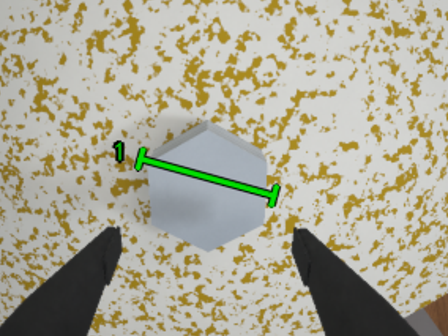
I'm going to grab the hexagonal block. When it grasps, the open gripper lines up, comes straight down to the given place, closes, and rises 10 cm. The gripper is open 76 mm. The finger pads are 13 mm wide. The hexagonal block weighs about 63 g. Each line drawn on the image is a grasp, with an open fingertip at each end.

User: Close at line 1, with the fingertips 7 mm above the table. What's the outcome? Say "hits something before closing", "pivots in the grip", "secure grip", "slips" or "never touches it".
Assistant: secure grip
